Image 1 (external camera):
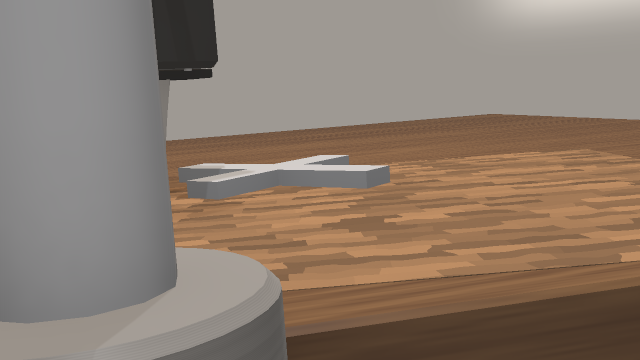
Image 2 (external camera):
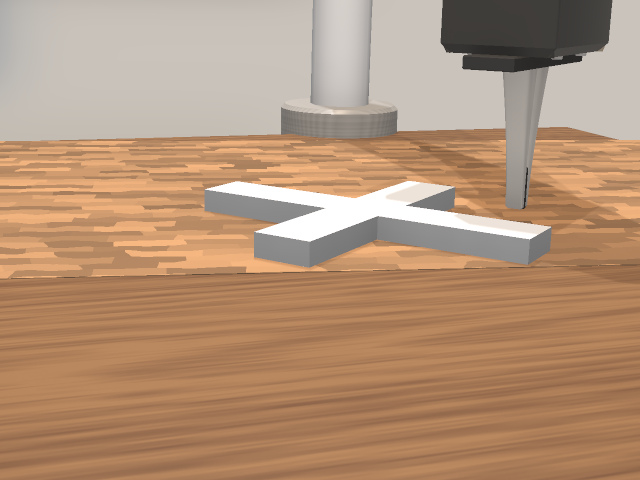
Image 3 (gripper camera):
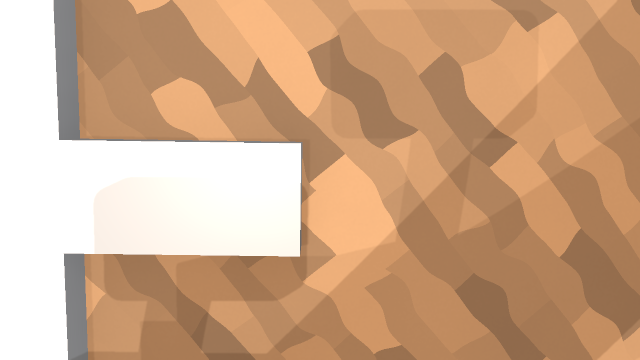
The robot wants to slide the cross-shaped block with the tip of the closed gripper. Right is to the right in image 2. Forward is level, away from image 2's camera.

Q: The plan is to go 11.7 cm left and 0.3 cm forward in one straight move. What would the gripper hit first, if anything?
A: The cross-shaped block
